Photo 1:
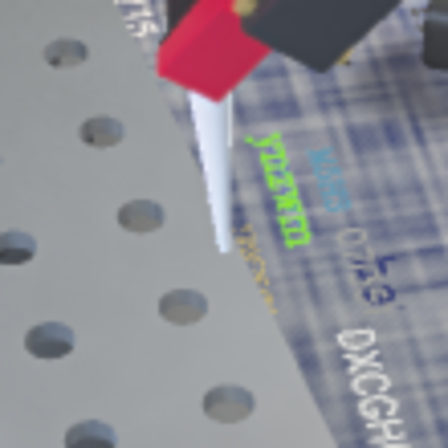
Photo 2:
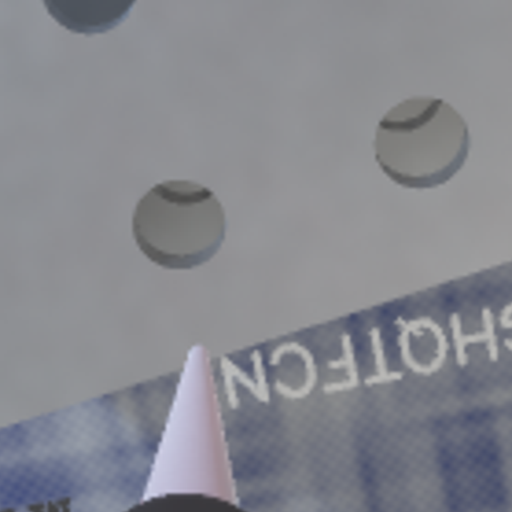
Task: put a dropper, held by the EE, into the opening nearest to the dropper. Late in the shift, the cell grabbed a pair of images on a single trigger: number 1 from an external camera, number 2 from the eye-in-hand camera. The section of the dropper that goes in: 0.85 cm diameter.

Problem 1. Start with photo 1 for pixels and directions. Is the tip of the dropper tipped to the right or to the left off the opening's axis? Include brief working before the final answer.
Tip at x=224, y=249
30 mm back along its center line: x=213, y=128
If it were straight, that would be at x=222, y=128
The difference has a component of 8.3 px to the left
At about 5.67 px/mm, that's 8.3 / 5.67 = 1.5 mm
Its back end leans asin(1.5 / 30) = 3° that way, so its tip points to the right
So: Right
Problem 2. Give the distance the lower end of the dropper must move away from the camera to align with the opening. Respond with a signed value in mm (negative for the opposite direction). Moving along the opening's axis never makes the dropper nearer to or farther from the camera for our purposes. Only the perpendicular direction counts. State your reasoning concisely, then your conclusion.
Photo 1: tip at x=224, y=249, opening at x=228, y=403
Photo 2: tip at x=198, y=354, opening at x=179, y=225
Let g be the gap along the axis, d the offset away from photo 1's camera, and s the offset to the right in photo 1
s ≈ -0.2 mm
In photo 1 it looks 28.5 mm out along the axis: 0.67 g + 0.74 d = 28.5
In photo 2 it looks 2.8 mm across the axis (right is positive): 0.99 d + 0.11 s = 2.8
Solving: g = 39.4 mm, d = 2.9 mm
So: -2.9
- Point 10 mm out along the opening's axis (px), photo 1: x=227, y=369
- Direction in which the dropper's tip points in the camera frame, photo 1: [0.05, 0.68, 0.73]
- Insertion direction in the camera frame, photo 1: [0.01, 0.68, 0.73]
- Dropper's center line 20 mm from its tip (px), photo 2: x=194, y=434
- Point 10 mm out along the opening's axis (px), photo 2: x=176, y=253
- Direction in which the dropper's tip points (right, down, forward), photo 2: [0.00, -0.26, 0.97]
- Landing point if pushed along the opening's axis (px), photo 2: x=204, y=223
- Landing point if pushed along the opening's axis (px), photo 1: x=227, y=393
